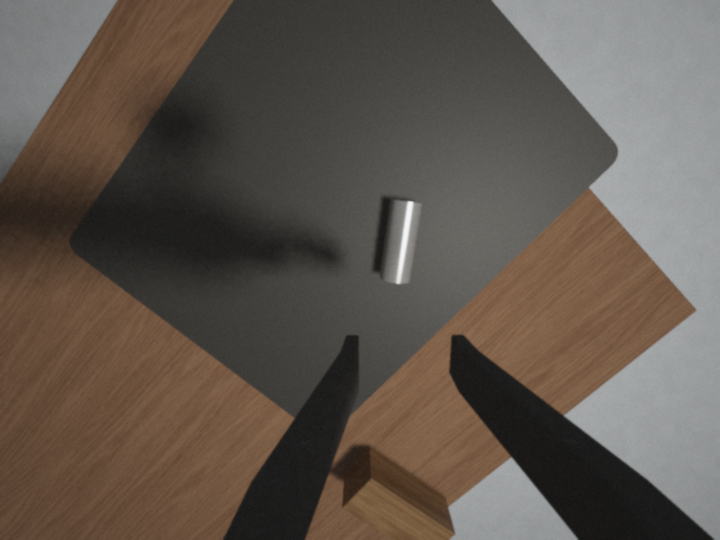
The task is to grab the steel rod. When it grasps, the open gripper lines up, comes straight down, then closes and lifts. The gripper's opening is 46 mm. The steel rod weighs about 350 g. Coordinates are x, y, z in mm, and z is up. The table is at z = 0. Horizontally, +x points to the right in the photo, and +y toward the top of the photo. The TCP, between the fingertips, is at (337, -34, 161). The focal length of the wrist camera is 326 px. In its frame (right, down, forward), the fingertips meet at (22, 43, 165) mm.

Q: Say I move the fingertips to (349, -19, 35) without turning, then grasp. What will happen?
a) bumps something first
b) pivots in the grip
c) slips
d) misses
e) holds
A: d
